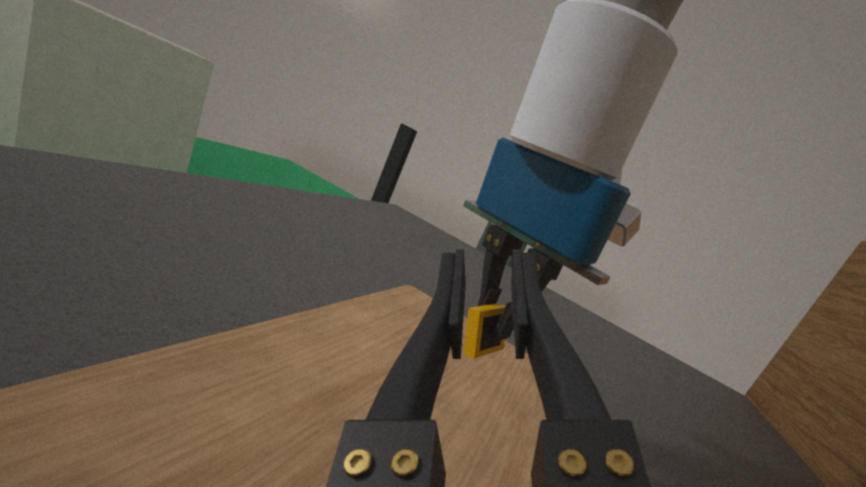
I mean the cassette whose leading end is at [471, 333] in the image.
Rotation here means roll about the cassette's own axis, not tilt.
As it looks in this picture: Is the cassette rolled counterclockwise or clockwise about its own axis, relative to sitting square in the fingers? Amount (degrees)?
Counterclockwise, 18°
